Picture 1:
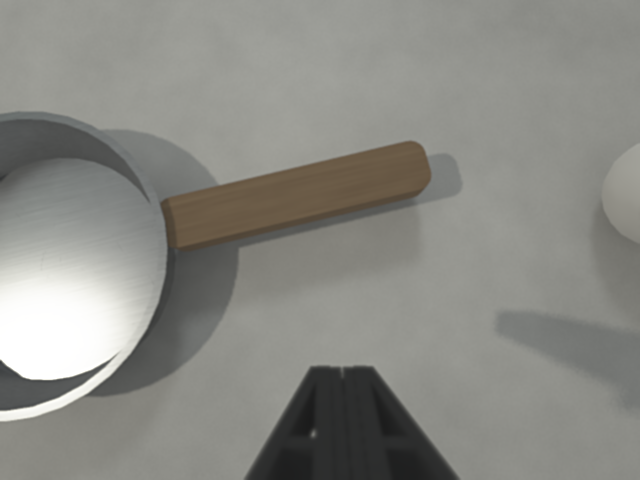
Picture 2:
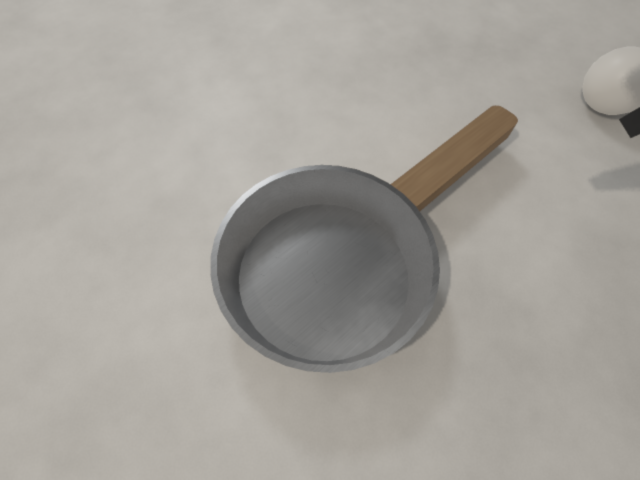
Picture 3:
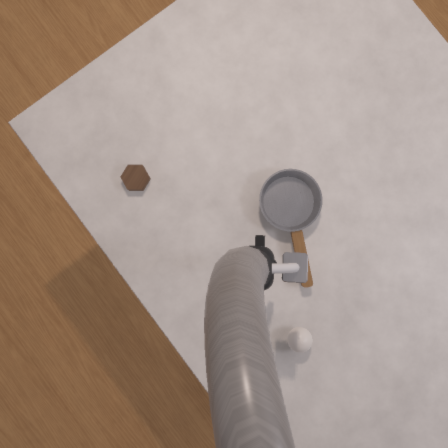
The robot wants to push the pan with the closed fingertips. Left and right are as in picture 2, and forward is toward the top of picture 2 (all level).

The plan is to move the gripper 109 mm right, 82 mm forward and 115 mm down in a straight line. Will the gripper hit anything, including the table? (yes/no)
yes
